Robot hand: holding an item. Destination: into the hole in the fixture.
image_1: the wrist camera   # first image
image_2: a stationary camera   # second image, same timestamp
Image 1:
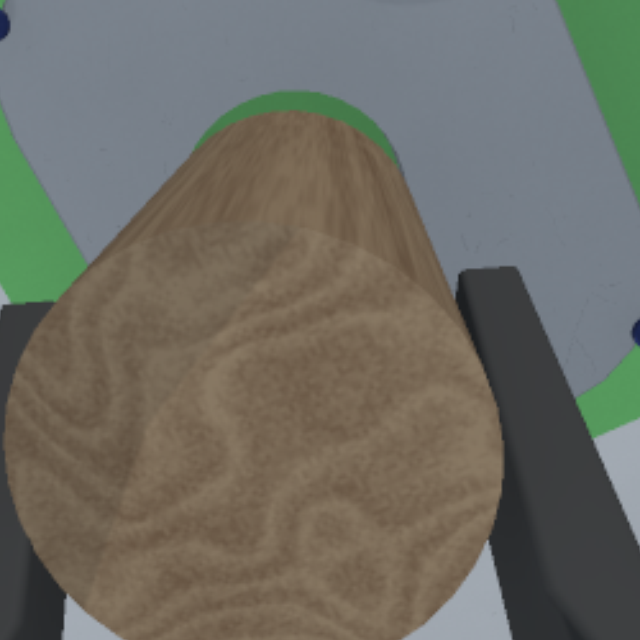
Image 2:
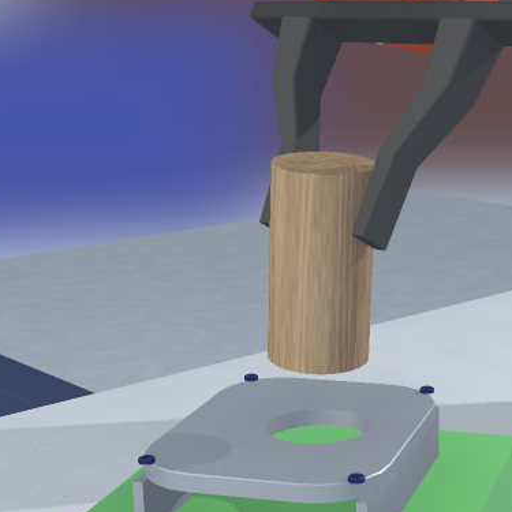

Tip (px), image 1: (287, 240)
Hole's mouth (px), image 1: (292, 206)
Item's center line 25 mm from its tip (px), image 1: (276, 304)
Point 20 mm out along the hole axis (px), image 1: (302, 244)
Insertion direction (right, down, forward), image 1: [0.02, -0.31, 0.95]
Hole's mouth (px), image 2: (318, 425)
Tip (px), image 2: (318, 355)
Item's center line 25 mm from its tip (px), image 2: (320, 273)
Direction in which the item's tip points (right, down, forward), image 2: [-0.05, 0.96, 0.27]
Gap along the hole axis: 22.1 mm
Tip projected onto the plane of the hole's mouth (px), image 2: (319, 427)
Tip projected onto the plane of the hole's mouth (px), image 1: (279, 198)
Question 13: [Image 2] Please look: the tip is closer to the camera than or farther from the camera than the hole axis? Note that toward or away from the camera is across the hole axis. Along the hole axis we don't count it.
Closer
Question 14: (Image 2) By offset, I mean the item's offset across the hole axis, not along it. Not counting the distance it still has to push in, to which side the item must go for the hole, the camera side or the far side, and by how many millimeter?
To the far side, 2.1 mm.
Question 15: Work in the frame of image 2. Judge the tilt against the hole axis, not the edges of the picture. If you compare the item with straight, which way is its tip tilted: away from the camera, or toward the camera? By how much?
Away from the camera, 5 degrees
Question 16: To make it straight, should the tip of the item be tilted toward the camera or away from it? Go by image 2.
The tip should be tilted 5° toward the camera.
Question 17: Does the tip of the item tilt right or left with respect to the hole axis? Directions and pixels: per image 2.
Left
